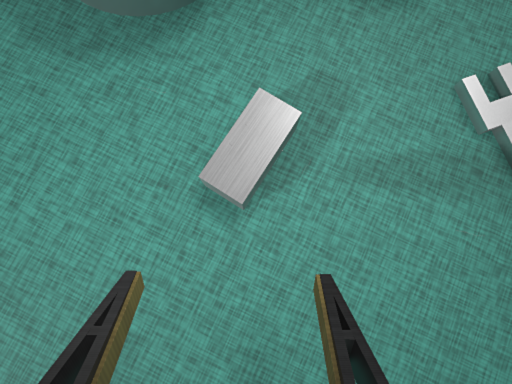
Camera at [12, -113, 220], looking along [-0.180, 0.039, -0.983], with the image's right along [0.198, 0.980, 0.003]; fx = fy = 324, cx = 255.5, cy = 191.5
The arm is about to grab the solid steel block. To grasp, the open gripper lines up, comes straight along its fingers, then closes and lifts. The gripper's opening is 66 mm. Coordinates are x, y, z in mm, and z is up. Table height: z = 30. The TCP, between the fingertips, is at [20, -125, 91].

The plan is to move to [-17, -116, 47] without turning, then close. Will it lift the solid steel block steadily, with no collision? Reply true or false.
false

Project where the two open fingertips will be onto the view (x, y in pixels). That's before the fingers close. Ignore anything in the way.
[178, 199] and [300, 201]

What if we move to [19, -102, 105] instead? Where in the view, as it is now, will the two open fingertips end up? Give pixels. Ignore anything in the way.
[195, 264] and [385, 267]

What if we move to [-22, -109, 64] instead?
[181, 181] and [315, 184]

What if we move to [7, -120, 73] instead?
[164, 244] and [311, 246]

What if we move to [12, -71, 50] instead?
[269, 235] and [396, 237]
